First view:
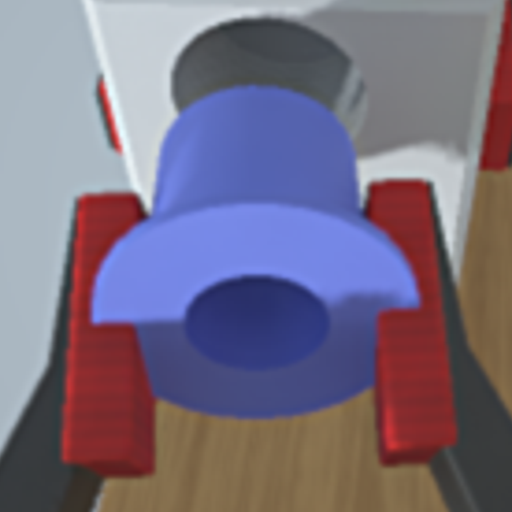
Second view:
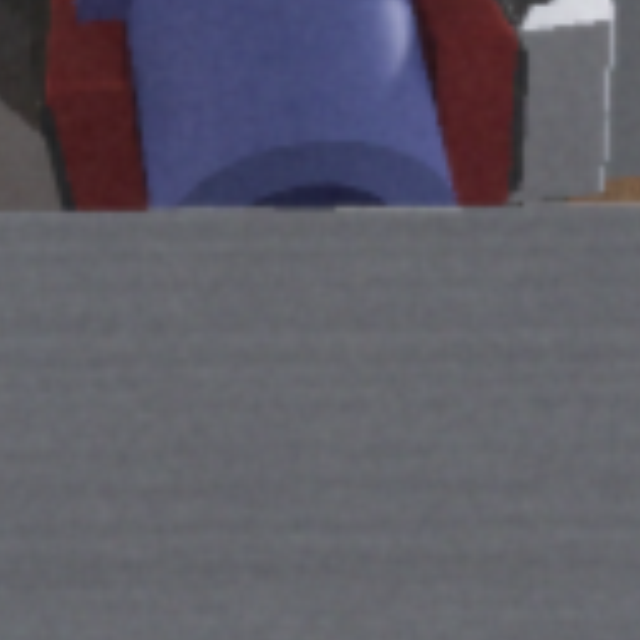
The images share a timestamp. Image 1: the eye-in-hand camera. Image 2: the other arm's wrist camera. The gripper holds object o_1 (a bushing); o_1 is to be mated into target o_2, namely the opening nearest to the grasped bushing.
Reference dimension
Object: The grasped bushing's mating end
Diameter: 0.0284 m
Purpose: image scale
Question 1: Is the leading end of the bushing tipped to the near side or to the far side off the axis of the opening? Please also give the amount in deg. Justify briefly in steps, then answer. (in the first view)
Leading end at (257, 169)
20 mm back along its center line: (257, 269)
If it were straight, that would be at (236, 280)
The difference has a component of 12.3 px to the near side
At about 4.73 px/mm, that's 12.3 / 4.73 = 2.6 mm
Its tail end leans asin(2.6 / 20) = 7° that way, so its leading end points to the far side
Answer: 7 degrees to the far side

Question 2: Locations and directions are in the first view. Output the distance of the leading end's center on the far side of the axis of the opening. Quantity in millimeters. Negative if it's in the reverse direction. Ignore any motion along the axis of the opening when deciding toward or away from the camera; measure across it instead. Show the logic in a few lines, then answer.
The first view: leading end at (257, 169), opening at (267, 99)
The second view: leading end at (308, 244), opening at (309, 342)
Let g be the gap along the axis, d the offset away from the first view's camera, and s the offset to the right in the first view
s ≈ 0.5 mm
In the first view it looks 10.0 mm out along the axis: 0.66 g + 0.75 d = 10.0
In the second view it looks 9.0 mm out along the axis: 0.8 g - 0.58 d - 0.14 s = 9.0
Solving: g = 12.8 mm, d = 2.0 mm
Answer: 2.0

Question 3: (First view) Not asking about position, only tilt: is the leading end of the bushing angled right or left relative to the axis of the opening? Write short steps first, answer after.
Leading end at (257, 169)
20 mm back along its center line: (257, 269)
If it were straight, that would be at (236, 280)
The difference has a component of 18.3 px right
At about 7.88 px/mm, that's 18.3 / 7.88 = 2.3 mm
Its tail end leans asin(2.3 / 20) = 7° that way, so its leading end points left
Answer: left

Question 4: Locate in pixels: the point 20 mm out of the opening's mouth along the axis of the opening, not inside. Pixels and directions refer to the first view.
(248, 195)

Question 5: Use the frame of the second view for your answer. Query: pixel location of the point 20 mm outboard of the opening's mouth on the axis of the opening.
(308, 171)

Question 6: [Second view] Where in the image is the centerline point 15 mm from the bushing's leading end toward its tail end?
(286, 117)

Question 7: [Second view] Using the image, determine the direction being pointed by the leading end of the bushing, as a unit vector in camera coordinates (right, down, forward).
[0.16, 0.93, -0.33]

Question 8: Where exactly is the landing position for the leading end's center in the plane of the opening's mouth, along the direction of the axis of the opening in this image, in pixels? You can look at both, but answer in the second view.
(309, 356)

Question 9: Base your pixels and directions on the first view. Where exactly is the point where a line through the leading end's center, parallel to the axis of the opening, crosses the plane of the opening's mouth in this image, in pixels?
(269, 109)

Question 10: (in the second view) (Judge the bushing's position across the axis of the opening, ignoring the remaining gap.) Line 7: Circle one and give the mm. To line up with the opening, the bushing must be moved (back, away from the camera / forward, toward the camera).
Forward, toward the camera, 2.1 mm

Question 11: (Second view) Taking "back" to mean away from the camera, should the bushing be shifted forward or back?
forward

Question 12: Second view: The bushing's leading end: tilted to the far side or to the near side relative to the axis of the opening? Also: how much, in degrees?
6 degrees to the far side

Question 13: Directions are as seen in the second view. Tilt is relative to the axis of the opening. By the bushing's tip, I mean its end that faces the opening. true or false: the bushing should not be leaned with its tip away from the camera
true
